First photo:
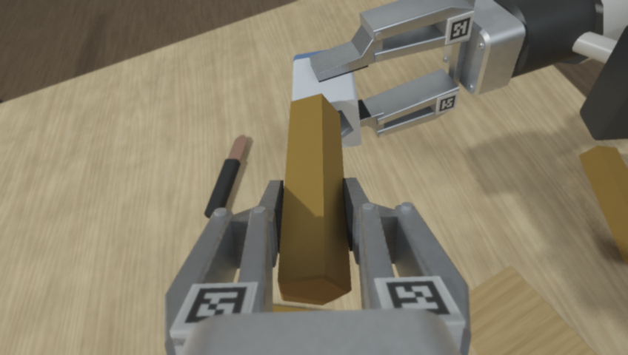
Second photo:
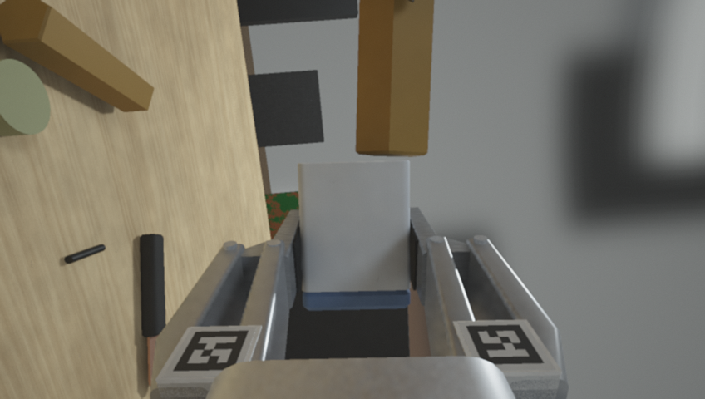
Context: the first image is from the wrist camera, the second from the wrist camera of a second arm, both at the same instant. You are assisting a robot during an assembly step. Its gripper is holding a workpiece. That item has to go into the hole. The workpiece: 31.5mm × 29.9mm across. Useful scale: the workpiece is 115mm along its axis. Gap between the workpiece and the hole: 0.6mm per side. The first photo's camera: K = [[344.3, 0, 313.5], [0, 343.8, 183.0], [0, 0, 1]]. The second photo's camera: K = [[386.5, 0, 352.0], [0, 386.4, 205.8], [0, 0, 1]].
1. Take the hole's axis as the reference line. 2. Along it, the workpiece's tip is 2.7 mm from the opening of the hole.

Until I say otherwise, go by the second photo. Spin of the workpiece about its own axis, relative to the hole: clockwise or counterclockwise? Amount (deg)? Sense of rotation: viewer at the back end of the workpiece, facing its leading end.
Counterclockwise, 8°
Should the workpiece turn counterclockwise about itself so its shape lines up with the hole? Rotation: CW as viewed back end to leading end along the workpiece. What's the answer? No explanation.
No
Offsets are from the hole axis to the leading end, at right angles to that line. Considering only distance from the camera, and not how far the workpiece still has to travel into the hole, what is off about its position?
It is too far from the camera
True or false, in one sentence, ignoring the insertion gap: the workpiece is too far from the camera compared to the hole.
True, it is too far from the camera.
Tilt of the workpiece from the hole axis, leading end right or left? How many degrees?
Left, 3°
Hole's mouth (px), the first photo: [328, 128]
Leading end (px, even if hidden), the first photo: [313, 113]
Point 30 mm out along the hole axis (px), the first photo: [330, 162]
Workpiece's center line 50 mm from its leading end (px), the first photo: [312, 173]
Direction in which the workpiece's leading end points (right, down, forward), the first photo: [0.00, -0.78, 0.63]
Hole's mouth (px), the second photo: [353, 162]
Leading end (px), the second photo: [391, 155]
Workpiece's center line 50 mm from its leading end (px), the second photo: [395, 40]
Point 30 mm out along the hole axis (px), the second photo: [351, 90]
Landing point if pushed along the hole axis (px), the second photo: [391, 161]
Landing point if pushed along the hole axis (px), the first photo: [313, 110]
